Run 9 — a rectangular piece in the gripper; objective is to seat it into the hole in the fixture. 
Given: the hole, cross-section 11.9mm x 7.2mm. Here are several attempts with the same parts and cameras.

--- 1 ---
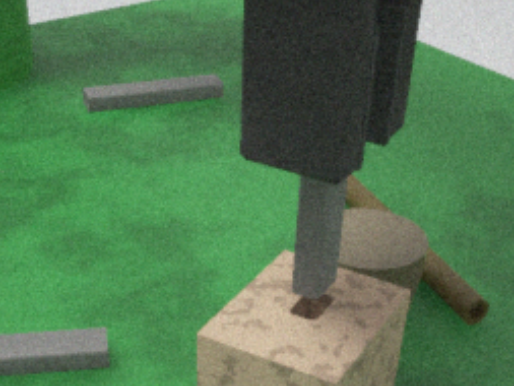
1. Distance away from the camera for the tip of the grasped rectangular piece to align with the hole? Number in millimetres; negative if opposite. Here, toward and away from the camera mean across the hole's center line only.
0.0

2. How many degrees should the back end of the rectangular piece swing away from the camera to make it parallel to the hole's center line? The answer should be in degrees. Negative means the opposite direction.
0
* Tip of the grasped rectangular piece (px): (314, 284)

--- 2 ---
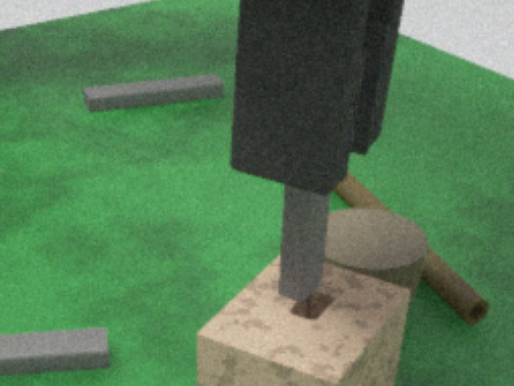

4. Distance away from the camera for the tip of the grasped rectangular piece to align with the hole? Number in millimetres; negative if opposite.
-6.9

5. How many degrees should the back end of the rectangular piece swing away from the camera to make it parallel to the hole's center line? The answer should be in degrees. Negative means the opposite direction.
0
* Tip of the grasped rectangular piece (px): (300, 287)

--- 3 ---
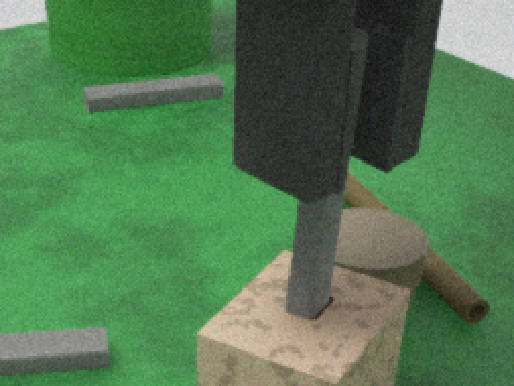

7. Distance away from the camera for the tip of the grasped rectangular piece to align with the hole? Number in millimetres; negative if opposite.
2.2

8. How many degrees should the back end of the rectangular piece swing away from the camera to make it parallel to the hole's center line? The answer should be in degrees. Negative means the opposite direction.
-3
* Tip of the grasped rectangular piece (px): (307, 305)

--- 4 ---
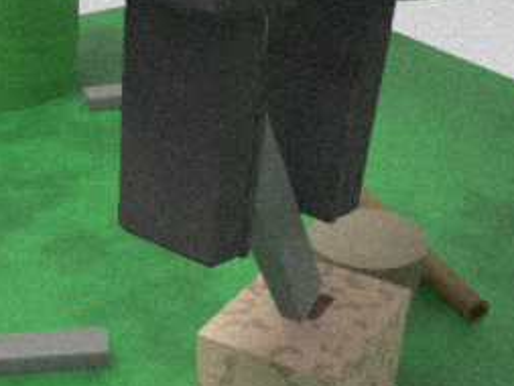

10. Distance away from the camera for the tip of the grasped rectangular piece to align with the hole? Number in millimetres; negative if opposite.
4.2

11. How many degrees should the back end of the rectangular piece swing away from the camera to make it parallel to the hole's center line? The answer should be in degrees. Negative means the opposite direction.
29
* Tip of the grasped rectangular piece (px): (300, 297)

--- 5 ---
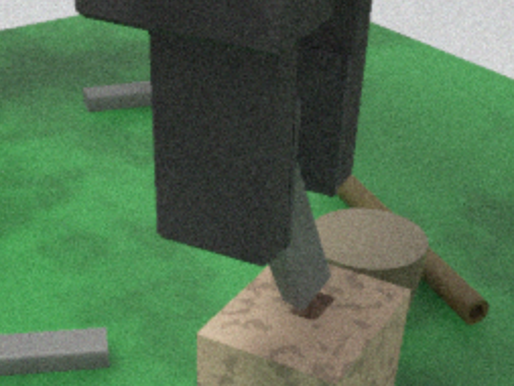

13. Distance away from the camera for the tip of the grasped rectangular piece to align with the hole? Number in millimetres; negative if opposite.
0.8

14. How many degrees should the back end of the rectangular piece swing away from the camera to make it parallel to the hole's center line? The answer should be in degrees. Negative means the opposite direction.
26
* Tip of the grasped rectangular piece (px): (306, 286)

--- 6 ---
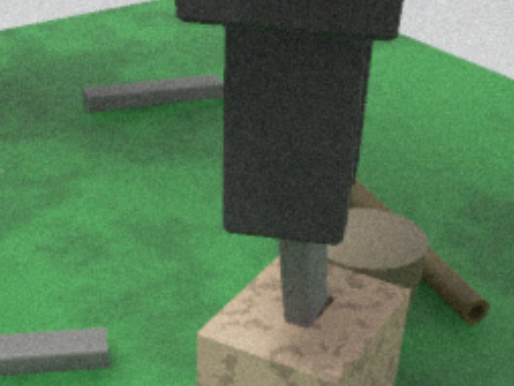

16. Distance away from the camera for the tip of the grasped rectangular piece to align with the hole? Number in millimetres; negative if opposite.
3.9

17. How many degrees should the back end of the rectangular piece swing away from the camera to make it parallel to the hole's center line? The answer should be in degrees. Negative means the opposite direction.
12
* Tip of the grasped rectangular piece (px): (306, 308)

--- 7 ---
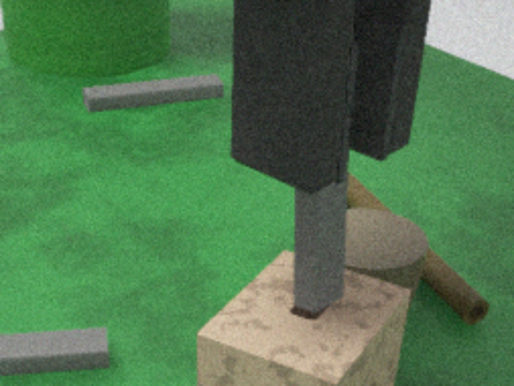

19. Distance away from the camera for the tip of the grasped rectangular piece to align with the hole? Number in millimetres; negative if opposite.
0.4

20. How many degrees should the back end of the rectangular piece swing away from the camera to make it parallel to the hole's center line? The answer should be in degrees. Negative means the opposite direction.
-7
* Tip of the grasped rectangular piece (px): (318, 299)

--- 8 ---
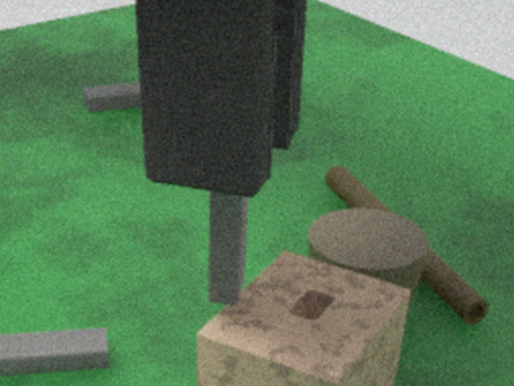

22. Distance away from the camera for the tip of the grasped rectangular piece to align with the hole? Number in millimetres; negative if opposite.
2.3

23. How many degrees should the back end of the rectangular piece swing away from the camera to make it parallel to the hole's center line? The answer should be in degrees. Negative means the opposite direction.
4
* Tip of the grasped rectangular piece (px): (226, 289)
